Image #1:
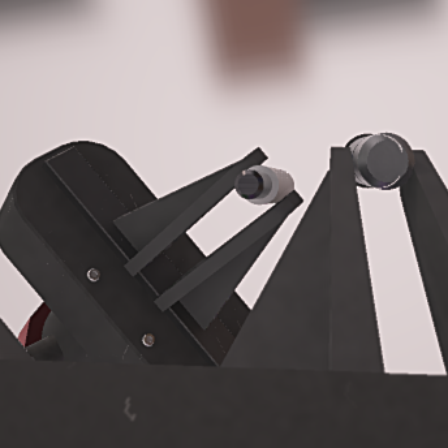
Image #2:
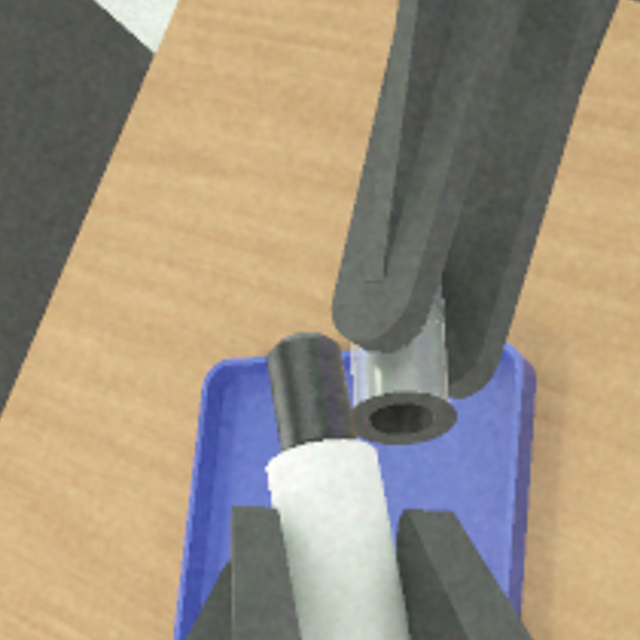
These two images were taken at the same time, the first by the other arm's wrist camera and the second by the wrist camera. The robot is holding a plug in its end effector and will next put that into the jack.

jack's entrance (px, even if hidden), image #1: [367, 160]
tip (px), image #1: [248, 184]
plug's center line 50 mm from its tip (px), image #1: [281, 186]
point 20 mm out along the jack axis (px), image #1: [357, 160]
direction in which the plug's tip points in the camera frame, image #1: [-0.10, -0.10, -0.99]
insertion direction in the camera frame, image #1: [0.08, -0.04, -1.00]
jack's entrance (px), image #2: [401, 419]
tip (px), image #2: [301, 343]
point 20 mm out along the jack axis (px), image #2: [407, 558]
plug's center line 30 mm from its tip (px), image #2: [346, 606]
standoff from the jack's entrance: 6.8 mm
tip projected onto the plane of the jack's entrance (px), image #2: [301, 292]
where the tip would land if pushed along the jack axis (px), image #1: [246, 185]
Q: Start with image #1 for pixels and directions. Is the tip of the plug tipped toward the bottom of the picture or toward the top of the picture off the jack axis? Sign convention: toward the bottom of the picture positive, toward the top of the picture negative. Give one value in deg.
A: -3
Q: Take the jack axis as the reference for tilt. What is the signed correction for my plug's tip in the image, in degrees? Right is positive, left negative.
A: 10°
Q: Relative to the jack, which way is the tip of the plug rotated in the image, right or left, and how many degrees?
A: Left, 10 degrees
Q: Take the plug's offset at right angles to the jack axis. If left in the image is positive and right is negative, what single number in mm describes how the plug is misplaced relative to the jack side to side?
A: +31.8 mm
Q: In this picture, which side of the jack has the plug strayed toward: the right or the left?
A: It has strayed toward the left.
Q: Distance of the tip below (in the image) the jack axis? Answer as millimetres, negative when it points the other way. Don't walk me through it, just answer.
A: 6.4
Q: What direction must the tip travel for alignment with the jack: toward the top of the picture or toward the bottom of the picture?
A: up
